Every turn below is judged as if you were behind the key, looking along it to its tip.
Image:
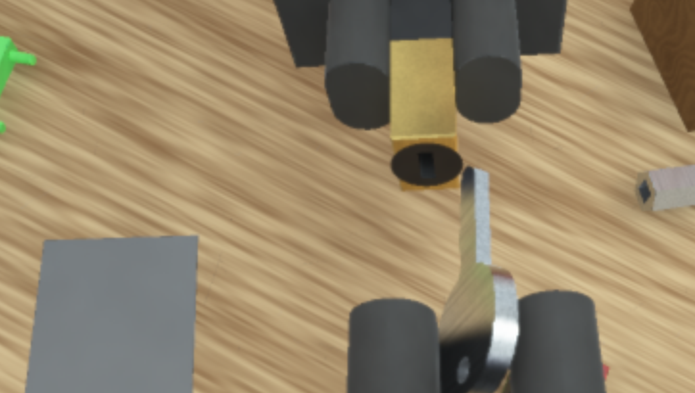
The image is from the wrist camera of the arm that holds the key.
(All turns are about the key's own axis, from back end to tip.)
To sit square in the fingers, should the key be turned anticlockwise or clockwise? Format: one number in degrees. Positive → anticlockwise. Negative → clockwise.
27.4
